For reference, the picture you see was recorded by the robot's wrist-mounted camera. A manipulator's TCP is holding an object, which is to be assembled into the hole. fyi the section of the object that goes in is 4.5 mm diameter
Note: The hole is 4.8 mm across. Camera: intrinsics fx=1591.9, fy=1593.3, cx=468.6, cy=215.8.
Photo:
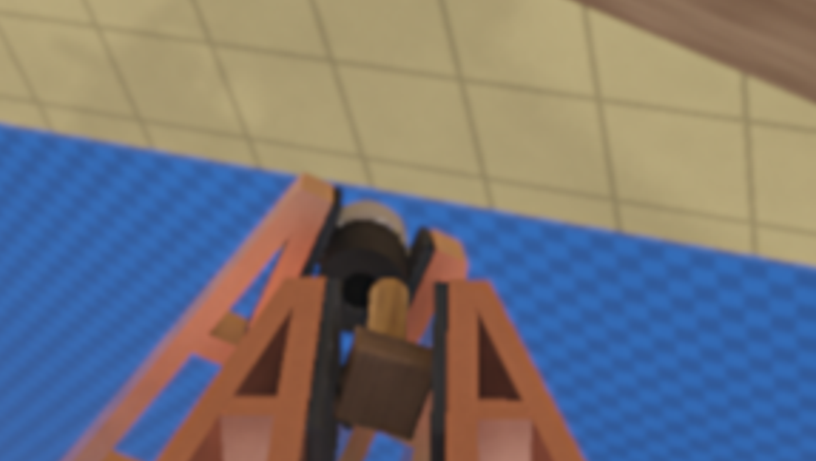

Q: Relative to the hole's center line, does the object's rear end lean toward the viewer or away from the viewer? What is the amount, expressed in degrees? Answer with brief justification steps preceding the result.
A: If it were straight, the object would be seen about 19° from end-on
It's seen about 23° from end-on
Its rear end leans 23 - 19 = 4° away from the viewer, so its tip points toward the viewer
Answer: away, 4 deg
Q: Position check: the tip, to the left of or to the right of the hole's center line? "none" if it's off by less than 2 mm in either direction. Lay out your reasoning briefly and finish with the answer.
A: Tip at (389, 294), hole at (360, 292)
Gap along the axis ≈ 5.9 mm
Pushed straight in, it lands at (390, 279)
Its miss has a component of 29.0 px to the right
Scale that way ≈ 7.85 px/mm
Offset = 29.0 / 7.85 = 3.7 mm
Answer: right
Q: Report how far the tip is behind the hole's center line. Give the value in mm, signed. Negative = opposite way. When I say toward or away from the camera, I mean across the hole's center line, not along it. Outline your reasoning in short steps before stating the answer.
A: Tip at (389, 294), hole at (360, 292)
Gap along the axis ≈ 5.9 mm
Pushed straight in, it lands at (390, 279)
Its miss has a component of 15.5 px toward the viewer
Scale that way ≈ 7.44 px/mm
Offset = 15.5 / 7.44 = 2.1 mm
Answer: -2.1
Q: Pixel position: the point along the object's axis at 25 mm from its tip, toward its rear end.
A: (384, 383)
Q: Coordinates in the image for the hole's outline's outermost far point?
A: (358, 309)
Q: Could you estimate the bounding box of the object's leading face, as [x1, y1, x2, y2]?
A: [374, 280, 404, 307]
